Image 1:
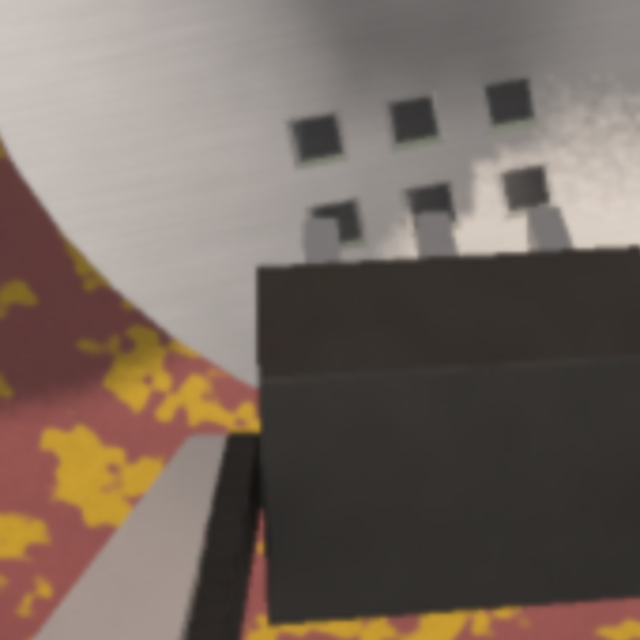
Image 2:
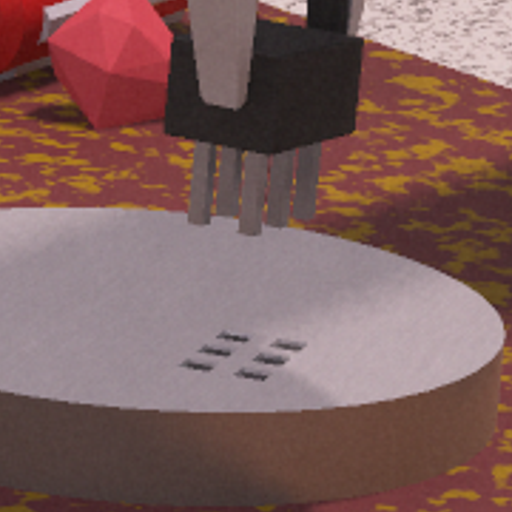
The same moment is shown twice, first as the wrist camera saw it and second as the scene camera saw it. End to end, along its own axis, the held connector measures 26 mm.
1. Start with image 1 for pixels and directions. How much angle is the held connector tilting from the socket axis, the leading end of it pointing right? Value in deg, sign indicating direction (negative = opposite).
-3.4
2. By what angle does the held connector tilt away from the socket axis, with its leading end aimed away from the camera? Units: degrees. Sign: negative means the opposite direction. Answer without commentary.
0.4
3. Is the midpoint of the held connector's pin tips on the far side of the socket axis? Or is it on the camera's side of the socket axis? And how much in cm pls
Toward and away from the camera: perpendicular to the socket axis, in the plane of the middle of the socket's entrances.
Camera's side, 0.06 cm
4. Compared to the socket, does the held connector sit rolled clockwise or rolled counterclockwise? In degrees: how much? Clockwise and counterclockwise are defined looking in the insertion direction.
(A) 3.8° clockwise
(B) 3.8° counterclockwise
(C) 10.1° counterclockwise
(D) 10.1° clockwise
D
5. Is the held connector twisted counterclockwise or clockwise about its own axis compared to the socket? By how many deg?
Clockwise, 10.1°
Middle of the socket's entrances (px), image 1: x=422, y=166
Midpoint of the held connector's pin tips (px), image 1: x=432, y=278
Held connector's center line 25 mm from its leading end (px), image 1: x=473, y=481
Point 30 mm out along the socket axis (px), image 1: x=437, y=363
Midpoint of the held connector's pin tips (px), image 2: x=251, y=220
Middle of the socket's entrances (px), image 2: x=244, y=354
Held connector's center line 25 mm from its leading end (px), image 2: x=268, y=45
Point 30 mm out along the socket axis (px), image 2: x=260, y=149
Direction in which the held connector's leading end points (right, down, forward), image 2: [-0.11, 0.97, 0.21]
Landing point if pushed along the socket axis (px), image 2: x=240, y=353
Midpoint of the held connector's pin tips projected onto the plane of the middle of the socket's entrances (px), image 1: x=423, y=159
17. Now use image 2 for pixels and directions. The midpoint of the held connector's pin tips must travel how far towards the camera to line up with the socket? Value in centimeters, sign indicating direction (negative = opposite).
0.03
